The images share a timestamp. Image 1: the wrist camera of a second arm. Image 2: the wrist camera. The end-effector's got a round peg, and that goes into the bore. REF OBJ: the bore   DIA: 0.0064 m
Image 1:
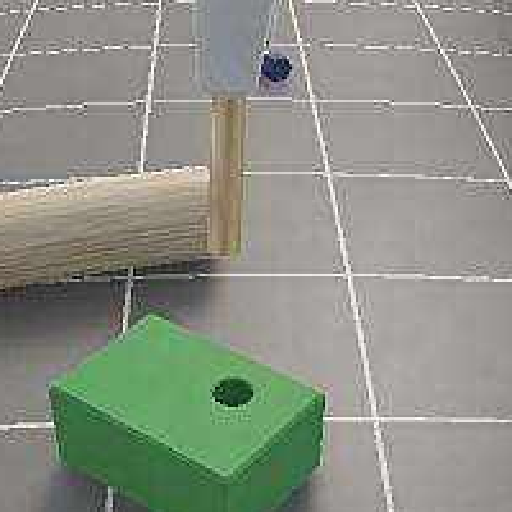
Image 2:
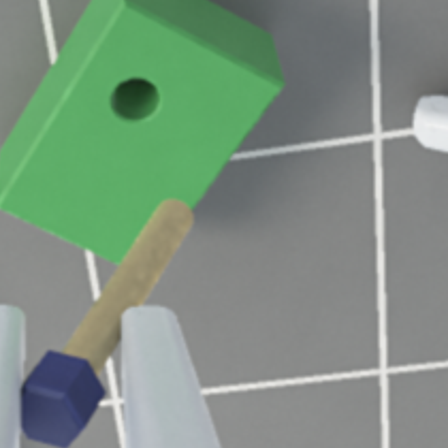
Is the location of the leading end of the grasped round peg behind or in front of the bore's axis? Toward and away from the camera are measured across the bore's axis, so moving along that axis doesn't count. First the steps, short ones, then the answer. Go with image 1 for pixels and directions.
Image 1: leading end at (223,252), bore at (232,391)
Image 2: leading end at (175,215), bore at (136,100)
Let g be the gap along the axis, d the offset away from image 1's camera, and s the offset to the right in image 1
s ≈ -1.2 mm
In image 1 it looks 19.2 mm out along the axis: 0.76 g + 0.65 d = 19.2
In image 2 it looks 3.6 mm across the axis (right is positive): -1.0 d - 0.05 s = 3.6
Solving: g = 28.3 mm, d = -3.5 mm
Answer: in front
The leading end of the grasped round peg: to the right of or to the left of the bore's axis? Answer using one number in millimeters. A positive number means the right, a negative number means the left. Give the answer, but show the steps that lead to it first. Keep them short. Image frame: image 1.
Leading end at (223,252), bore at (232,391)
Gap along the axis ≈ 28.3 mm
Pushed straight in, it lands at (225,406)
Its miss has a component of 7.7 px to the left
Scale that way ≈ 6.45 px/mm
Offset = 7.7 / 6.45 = 1.2 mm
Answer: -1.2
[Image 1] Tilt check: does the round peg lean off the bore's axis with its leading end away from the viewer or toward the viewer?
toward
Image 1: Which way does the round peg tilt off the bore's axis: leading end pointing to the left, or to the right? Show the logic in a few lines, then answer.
Leading end at (223,252)
10 mm back along its center line: (226,180)
If it were straight, that would be at (222,189)
The difference has a component of 3.5 px to the right
At about 7.65 px/mm, that's 3.5 / 7.65 = 0.5 mm
Its tail end leans asin(0.5 / 10) = 3° that way, so its leading end points to the left
Answer: left
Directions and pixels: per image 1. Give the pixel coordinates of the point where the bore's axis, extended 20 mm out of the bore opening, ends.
(232,287)
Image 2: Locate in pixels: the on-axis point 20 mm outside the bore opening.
(141,175)
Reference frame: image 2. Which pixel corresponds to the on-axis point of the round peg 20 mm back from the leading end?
(115,309)
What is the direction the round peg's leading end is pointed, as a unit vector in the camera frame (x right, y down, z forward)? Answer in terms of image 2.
[0.42, -0.56, 0.71]
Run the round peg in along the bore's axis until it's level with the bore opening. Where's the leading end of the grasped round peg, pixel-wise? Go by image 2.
(163,104)
